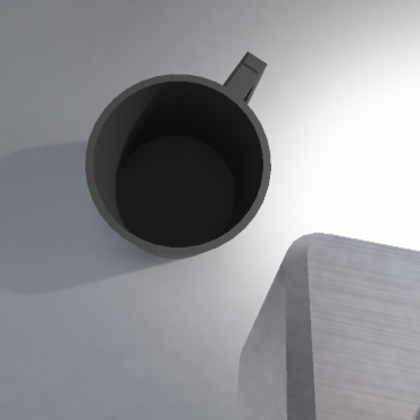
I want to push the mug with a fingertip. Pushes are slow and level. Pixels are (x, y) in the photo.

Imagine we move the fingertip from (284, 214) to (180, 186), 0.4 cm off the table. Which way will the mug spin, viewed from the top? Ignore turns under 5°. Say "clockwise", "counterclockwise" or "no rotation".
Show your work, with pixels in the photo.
In the photo, it goes mostly left.
The center of mass is at (182, 174). Projected to the push's height, it's at (181, 185).
The push's line passes through the center of mass.
Pushing left, through the center of mass, slides it with almost no turn.
Answer: no rotation
